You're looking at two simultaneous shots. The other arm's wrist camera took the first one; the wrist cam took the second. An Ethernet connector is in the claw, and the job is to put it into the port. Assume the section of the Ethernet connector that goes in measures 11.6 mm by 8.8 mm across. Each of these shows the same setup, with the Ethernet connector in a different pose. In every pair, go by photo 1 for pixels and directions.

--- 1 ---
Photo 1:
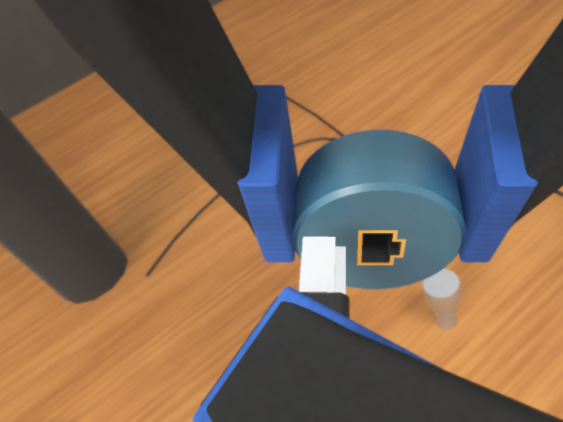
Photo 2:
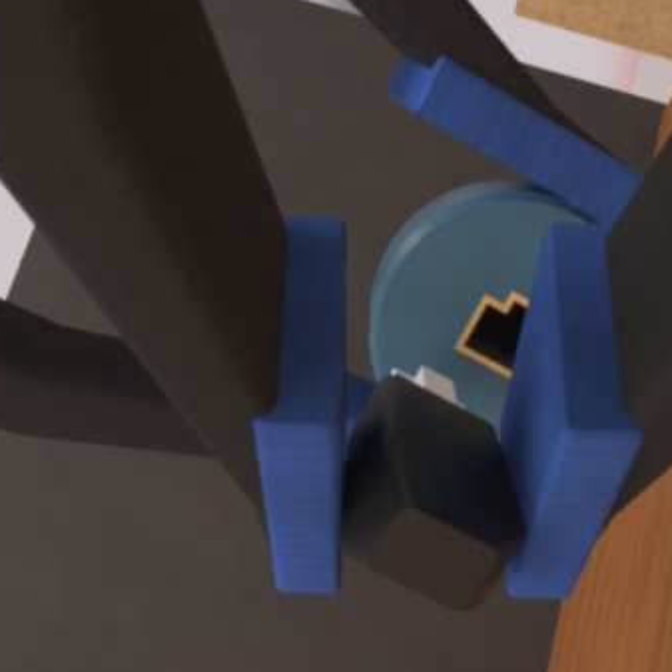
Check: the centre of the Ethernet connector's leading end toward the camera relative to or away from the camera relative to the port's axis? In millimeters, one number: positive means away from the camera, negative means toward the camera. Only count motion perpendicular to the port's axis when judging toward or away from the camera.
-8.8
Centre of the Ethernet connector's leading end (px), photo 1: (320, 252)
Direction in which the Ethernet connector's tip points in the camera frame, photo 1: [0.00, -0.80, 0.60]
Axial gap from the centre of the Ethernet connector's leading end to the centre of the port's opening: 7.5 mm

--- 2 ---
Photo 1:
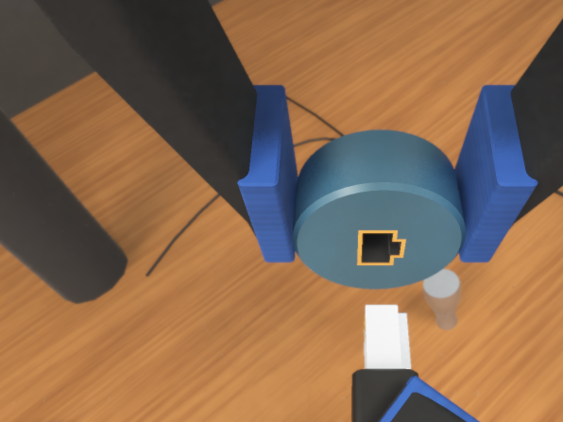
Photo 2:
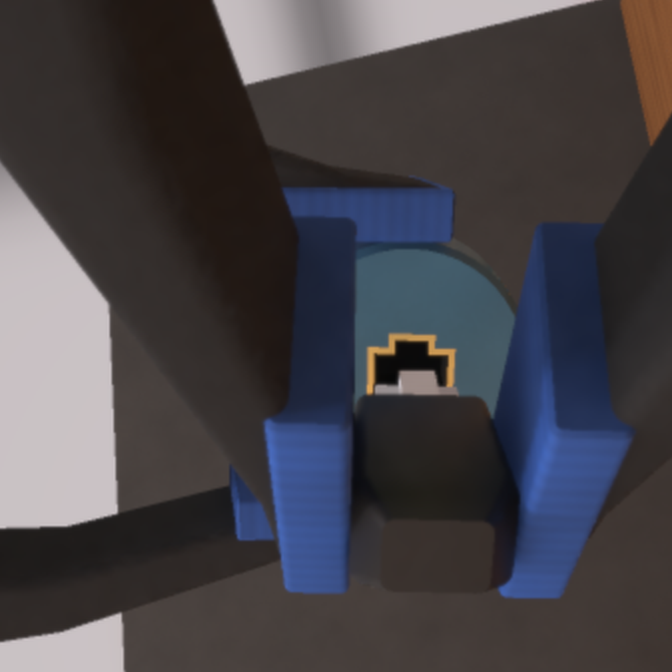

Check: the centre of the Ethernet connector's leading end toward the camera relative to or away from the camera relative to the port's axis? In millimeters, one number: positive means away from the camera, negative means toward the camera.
0.0
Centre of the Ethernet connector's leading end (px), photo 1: (379, 318)
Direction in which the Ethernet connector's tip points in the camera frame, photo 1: [0.00, -0.81, 0.59]
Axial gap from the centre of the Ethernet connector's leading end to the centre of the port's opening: 18.7 mm
